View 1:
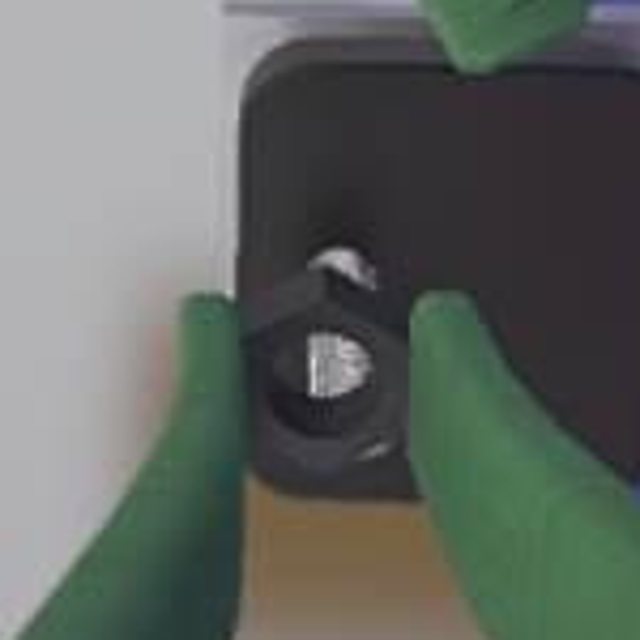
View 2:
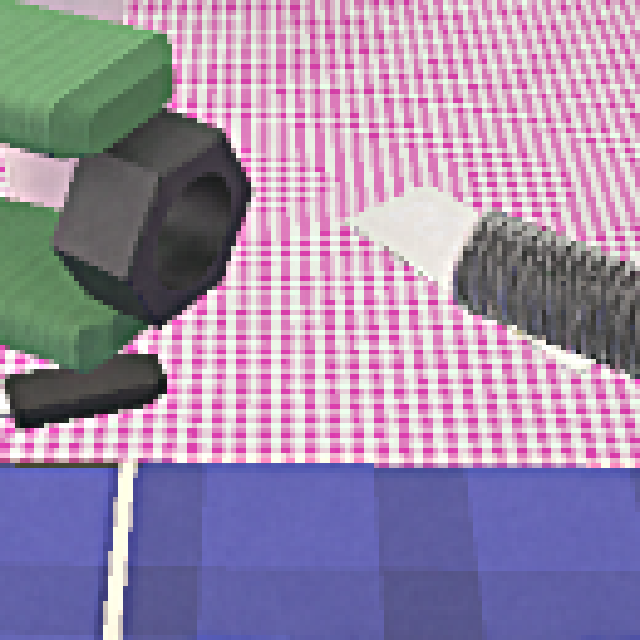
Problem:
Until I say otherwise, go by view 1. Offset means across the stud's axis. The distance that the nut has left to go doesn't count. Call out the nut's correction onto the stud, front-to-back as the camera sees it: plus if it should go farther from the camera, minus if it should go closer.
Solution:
+18.9 mm

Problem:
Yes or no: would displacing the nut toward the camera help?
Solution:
No

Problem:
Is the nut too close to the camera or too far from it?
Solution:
Too close

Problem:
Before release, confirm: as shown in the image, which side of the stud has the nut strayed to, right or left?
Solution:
Left
